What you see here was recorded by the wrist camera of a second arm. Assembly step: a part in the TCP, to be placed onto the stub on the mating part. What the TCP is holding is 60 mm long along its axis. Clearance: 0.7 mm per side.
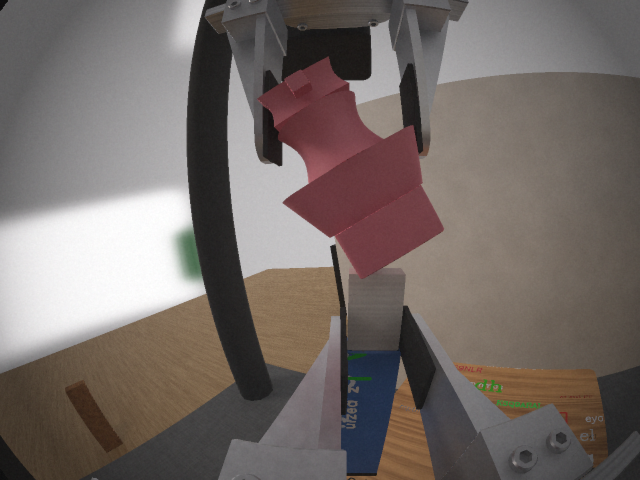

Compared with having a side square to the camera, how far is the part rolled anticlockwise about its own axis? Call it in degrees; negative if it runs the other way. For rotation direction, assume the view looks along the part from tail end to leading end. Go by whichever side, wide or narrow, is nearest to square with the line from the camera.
4
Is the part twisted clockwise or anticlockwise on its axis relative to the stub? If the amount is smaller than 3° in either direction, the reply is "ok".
ok
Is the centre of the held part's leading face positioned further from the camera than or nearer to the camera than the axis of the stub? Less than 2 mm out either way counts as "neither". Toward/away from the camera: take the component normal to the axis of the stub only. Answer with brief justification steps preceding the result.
Leading end at (398, 249), stub at (376, 271)
Gap along the axis ≈ 7.3 mm
Pushed straight on, it lands at (397, 272)
Its miss has a component of 0.2 px nearer to the camera
Scale that way ≈ 0.8 px/mm
Offset = 0.2 / 0.8 = 0.2 mm
=> neither
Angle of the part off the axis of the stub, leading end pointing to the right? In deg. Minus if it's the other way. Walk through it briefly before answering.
Leading end at (398, 249)
50 mm back along its center line: (315, 114)
If it were straight, that would be at (396, 94)
The difference has a component of 80.6 px to the left
At about 3.14 px/mm, that's 80.6 / 3.14 = 25.7 mm
Its tail end leans asin(25.7 / 50) = 31° that way, so its leading end points to the right
=> 31
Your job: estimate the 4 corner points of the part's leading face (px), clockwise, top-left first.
(358, 264), (426, 224), (446, 229), (360, 280)
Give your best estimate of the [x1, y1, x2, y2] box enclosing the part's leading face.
[358, 224, 446, 280]
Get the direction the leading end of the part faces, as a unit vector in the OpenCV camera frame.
[0.52, 0.85, 0.08]
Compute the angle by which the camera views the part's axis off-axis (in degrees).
76°
